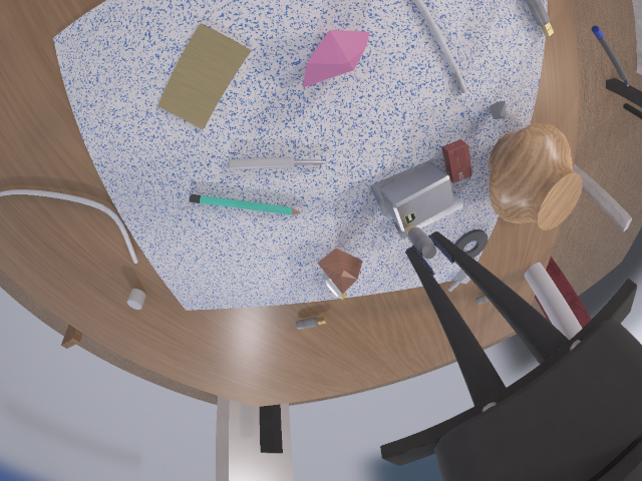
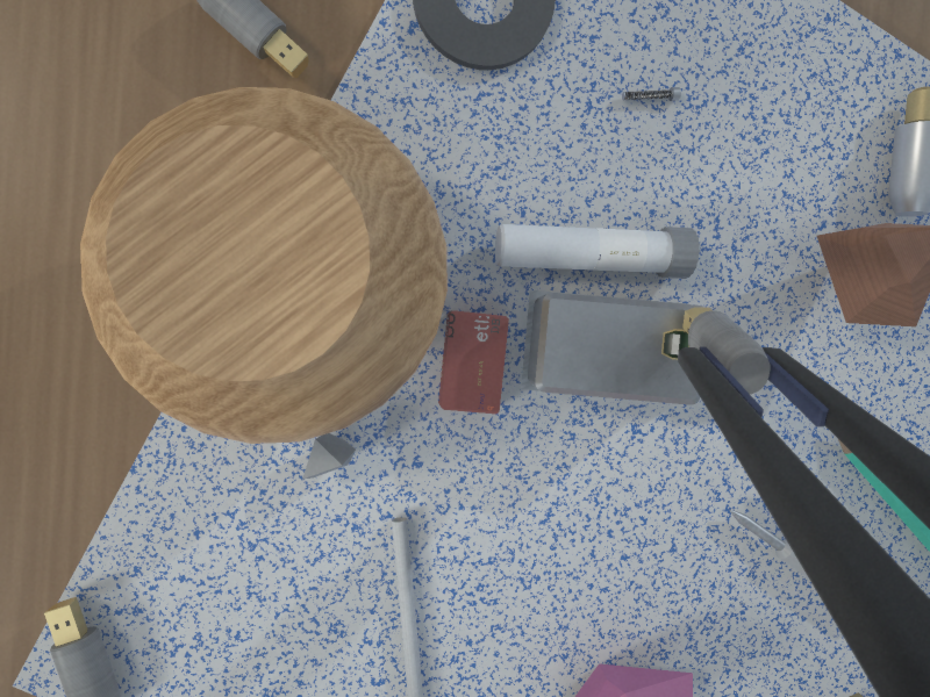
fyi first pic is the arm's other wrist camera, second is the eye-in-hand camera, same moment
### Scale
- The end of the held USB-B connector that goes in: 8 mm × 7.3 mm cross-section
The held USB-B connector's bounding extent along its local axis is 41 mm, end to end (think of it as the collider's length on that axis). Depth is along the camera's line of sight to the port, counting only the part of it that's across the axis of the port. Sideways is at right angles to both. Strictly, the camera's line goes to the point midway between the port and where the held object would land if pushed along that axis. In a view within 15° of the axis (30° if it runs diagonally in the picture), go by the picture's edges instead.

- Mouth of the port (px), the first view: (410,218)
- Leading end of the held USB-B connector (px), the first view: (410,230)
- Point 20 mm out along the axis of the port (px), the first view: (422,233)
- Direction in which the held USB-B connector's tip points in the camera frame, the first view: [0.00, -0.38, 0.92]
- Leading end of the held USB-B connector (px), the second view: (695,319)
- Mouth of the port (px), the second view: (676,344)
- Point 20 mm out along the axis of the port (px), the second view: (699,346)
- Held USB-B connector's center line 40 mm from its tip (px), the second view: (747,372)
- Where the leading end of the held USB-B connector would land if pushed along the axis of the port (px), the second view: (691,319)
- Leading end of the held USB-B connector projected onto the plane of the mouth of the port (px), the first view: (408,227)

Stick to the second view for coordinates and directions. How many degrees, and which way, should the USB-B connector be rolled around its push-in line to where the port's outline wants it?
4.9° clockwise.

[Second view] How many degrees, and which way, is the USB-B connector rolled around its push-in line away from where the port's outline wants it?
4.9° counterclockwise.

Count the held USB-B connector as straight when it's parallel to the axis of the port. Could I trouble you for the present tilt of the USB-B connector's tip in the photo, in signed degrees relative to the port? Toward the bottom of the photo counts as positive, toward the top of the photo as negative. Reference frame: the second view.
-20.8°

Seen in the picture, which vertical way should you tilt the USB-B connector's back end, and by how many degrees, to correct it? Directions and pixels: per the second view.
Up, 20.8°

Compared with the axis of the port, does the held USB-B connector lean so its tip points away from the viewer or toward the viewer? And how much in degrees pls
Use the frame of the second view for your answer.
Toward, 0.5°

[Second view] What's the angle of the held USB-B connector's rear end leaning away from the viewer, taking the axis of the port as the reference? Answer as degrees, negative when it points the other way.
0.5

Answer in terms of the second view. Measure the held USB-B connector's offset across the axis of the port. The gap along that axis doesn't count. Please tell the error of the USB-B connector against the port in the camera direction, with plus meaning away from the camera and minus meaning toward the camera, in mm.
+4 mm

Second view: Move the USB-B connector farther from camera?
No

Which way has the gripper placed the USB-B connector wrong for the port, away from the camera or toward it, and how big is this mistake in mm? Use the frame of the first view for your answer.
Away from the camera, 7 mm.

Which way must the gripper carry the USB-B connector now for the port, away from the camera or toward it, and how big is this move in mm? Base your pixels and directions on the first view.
Toward the camera, 7 mm.
